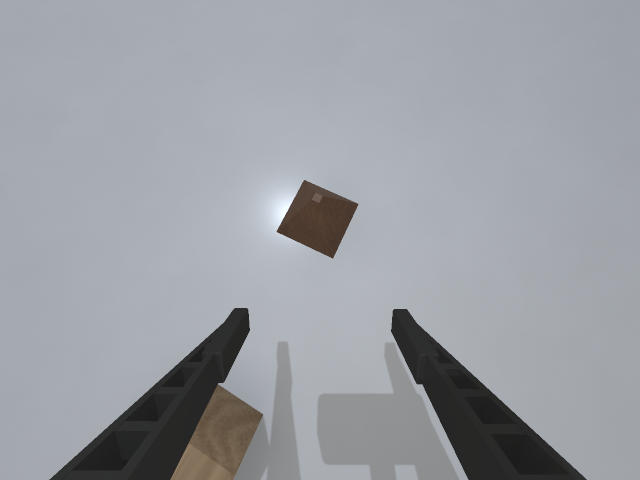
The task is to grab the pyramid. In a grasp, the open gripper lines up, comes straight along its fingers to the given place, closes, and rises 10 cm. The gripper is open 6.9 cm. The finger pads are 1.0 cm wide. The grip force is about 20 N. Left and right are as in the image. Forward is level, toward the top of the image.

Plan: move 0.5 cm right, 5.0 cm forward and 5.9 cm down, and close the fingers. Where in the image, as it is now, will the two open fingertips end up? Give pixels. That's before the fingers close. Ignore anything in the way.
(282, 243) and (370, 244)

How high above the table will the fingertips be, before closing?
1.0 cm

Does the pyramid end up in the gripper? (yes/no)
no
